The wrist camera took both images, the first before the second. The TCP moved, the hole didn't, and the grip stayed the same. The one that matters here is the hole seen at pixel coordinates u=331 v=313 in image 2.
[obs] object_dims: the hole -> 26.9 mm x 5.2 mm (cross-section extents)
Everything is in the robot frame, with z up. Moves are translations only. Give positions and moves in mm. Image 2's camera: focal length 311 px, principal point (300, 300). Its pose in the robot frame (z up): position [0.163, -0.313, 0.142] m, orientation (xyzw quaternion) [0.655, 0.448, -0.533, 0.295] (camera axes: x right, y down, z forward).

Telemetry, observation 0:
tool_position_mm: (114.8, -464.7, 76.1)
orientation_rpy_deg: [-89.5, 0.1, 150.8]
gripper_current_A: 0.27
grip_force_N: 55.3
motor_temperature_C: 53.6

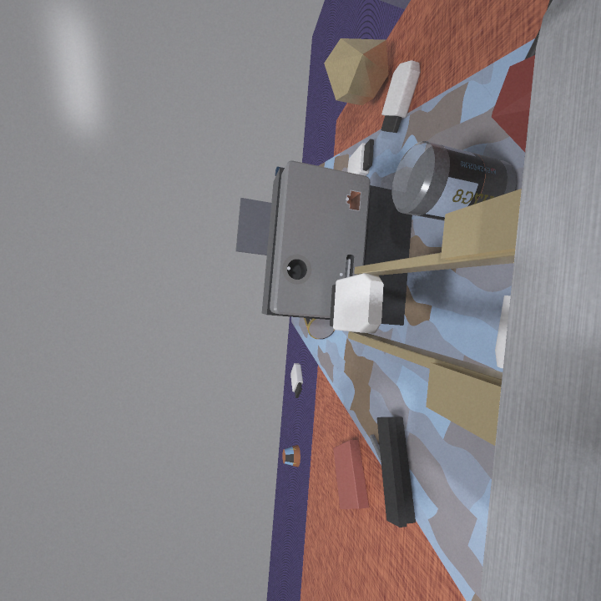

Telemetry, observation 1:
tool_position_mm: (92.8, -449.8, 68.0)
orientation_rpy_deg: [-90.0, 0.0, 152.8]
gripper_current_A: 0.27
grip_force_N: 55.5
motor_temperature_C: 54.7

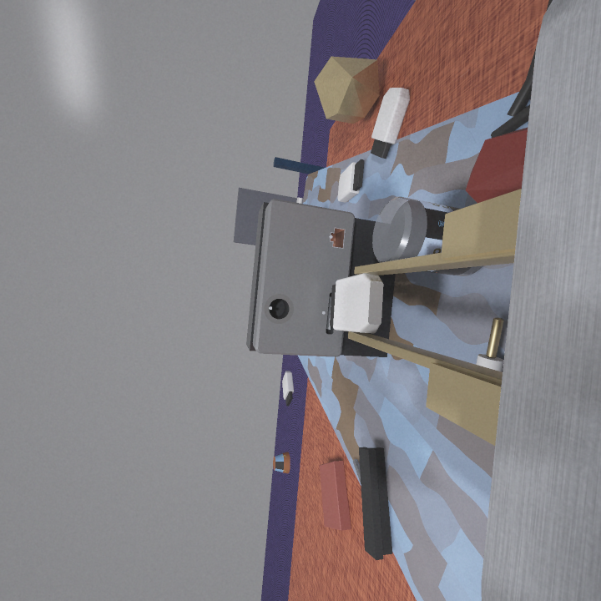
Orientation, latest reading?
[-90.0, 0.0, 152.8]
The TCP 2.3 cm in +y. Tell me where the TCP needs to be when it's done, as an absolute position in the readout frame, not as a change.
(92.8, -426.8, 68.0)
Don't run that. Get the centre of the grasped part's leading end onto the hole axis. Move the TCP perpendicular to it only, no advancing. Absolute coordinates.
(97.4, -452.1, 67.6)
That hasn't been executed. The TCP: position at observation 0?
(114.8, -464.7, 76.1)
